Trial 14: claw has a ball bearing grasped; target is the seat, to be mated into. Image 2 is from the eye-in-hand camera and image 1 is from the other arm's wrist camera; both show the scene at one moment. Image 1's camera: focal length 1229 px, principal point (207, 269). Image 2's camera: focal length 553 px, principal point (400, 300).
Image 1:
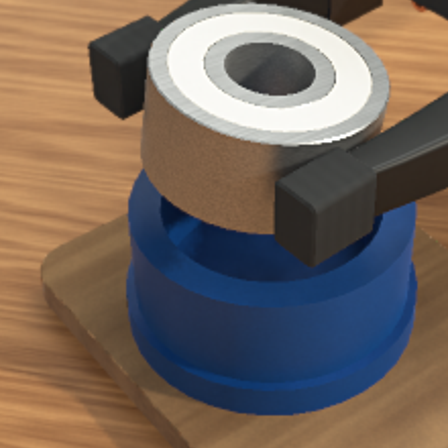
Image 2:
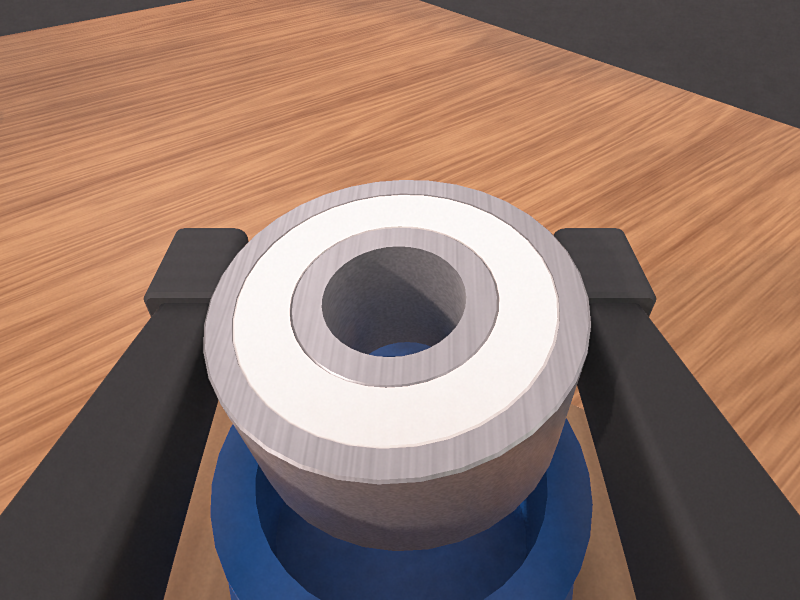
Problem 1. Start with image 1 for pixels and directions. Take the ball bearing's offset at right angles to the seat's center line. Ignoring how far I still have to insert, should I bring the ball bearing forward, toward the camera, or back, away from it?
I should bring it back.

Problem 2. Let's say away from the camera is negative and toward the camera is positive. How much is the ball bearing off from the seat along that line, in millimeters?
+2 mm

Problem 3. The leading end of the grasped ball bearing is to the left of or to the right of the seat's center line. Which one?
Left

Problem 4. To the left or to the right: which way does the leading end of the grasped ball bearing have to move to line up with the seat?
Right

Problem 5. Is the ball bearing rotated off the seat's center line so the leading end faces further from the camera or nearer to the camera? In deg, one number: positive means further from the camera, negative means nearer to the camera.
-1

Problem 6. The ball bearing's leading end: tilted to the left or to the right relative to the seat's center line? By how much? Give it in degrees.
8 deg left

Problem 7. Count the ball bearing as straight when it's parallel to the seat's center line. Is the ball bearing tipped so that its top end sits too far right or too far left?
right
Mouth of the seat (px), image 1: (271, 203)
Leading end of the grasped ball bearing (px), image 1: (254, 157)
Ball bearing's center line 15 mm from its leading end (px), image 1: (265, 93)
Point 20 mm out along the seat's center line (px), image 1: (271, 124)
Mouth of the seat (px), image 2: (401, 463)
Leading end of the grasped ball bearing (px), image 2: (404, 389)
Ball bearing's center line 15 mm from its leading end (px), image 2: (397, 325)
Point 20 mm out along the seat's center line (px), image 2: (401, 382)
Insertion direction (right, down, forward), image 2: [0.00, 0.73, 0.68]
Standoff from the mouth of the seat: 14 mm
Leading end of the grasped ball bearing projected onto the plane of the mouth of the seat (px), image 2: (404, 442)
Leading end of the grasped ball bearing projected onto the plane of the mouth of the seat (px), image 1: (255, 210)
